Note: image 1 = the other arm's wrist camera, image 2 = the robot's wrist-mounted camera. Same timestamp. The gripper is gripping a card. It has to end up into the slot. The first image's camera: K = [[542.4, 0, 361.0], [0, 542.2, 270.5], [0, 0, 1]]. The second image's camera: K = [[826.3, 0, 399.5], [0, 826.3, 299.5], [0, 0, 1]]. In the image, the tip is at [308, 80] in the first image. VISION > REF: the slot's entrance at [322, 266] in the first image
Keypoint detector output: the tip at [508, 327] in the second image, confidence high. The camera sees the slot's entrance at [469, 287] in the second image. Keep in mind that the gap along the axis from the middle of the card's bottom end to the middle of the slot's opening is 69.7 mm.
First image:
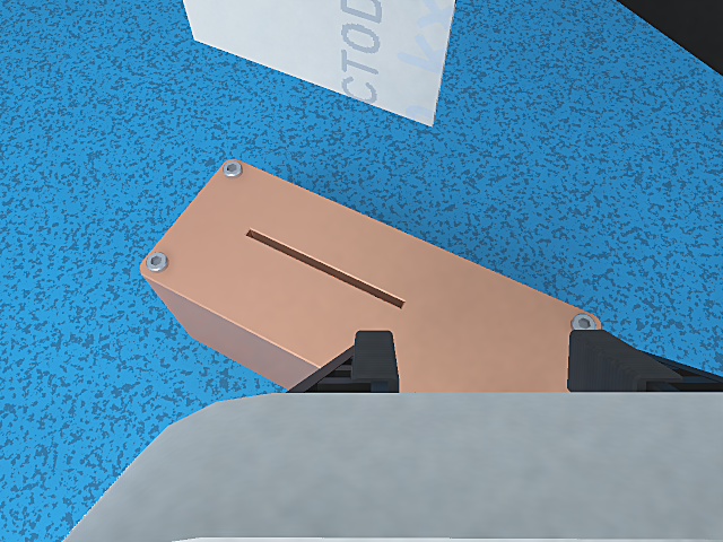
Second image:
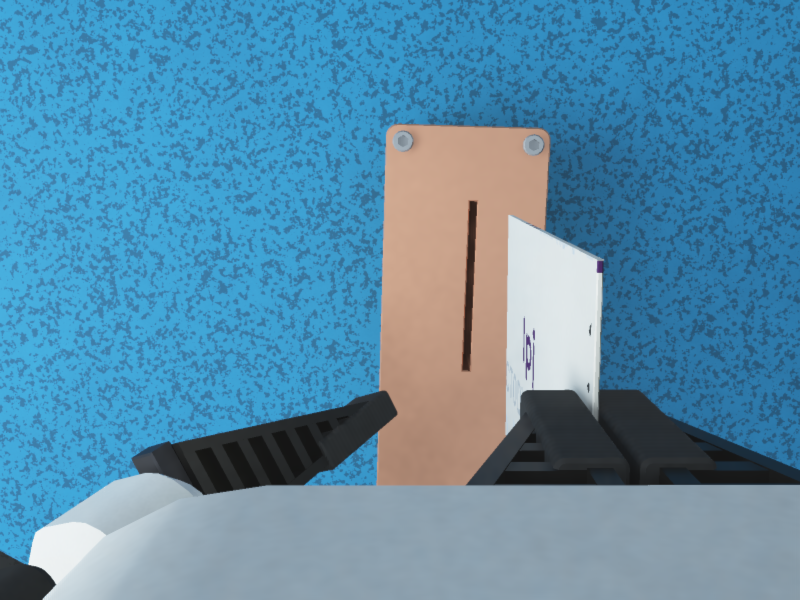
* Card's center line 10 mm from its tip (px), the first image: [304, 37]
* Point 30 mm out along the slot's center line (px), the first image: [313, 211]
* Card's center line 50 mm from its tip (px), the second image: [546, 383]
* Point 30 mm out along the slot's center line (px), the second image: [476, 301]
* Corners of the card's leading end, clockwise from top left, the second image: [508, 220], [512, 220], [509, 428], [505, 428]
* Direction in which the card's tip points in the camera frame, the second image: [-0.01, -0.17, 0.99]
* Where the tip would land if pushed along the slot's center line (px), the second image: [485, 288]
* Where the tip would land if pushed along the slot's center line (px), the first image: [330, 254]
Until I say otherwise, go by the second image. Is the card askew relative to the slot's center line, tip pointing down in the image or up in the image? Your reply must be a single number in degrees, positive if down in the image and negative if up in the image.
-1.5
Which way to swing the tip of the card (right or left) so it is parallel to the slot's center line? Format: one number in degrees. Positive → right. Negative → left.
1.6
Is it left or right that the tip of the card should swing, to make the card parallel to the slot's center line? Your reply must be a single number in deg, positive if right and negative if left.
1.6
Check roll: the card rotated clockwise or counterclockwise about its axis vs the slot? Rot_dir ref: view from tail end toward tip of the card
Counterclockwise
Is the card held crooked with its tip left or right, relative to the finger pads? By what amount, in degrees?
Left, 1.6°
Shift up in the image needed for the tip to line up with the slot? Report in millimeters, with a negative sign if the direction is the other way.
0.4
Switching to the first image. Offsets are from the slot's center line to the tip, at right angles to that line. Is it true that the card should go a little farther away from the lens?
No
